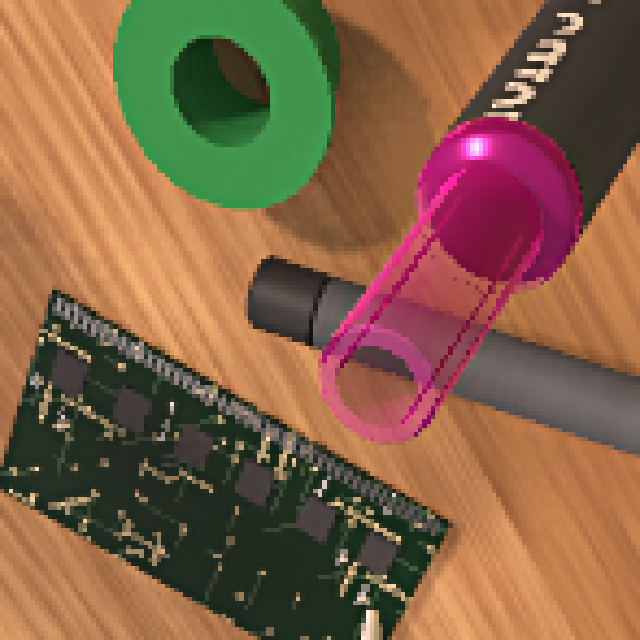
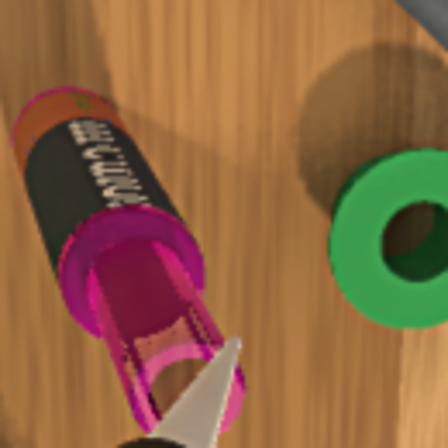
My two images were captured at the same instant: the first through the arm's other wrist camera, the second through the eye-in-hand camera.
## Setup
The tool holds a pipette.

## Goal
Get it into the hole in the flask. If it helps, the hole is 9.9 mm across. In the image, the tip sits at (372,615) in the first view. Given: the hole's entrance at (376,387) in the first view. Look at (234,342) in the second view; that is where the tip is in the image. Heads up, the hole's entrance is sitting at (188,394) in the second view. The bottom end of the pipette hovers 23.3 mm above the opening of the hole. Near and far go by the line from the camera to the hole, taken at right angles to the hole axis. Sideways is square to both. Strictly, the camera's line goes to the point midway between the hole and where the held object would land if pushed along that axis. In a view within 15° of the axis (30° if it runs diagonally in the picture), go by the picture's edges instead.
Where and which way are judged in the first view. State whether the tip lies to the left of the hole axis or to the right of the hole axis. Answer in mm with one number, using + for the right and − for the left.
+13.3

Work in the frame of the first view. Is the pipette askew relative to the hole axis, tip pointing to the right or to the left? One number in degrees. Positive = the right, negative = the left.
-13

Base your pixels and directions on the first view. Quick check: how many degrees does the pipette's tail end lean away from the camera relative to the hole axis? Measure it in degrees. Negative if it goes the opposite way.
-17

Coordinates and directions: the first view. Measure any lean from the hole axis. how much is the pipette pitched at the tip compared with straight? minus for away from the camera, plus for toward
-17°

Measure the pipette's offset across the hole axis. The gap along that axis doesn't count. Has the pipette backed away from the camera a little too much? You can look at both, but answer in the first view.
Yes

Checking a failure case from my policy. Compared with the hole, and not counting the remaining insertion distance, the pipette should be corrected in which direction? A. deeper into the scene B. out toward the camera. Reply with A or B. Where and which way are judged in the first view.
B
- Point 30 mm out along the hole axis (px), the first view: (281,528)
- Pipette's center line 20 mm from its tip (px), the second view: (202,405)
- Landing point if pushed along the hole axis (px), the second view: (195,273)
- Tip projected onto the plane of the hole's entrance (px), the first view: (438,505)
